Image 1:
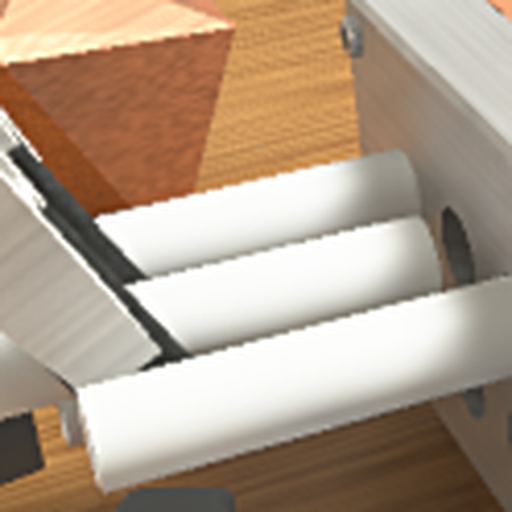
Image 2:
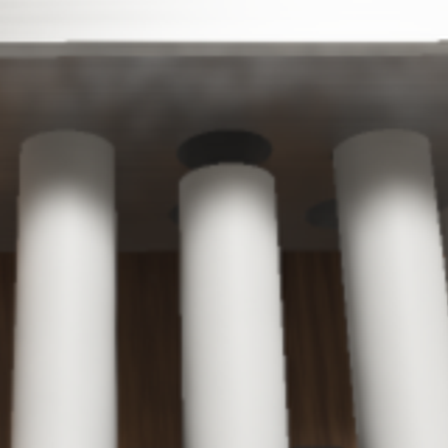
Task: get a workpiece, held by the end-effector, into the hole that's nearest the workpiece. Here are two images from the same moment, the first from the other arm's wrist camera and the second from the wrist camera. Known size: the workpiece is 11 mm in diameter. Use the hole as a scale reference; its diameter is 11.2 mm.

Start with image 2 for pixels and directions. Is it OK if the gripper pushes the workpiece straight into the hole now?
Yes. It's lined up and straight, so guide it straight in.
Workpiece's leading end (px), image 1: (426, 259)
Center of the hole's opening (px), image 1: (457, 251)
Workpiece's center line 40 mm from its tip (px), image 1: (91, 344)
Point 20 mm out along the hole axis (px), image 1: (299, 292)
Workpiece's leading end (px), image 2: (226, 184)
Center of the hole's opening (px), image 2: (224, 152)
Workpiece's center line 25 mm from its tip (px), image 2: (233, 397)
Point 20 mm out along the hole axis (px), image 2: (231, 316)
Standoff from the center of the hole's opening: 4.1 mm
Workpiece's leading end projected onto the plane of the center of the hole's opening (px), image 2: (225, 152)
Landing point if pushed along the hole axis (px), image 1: (458, 251)
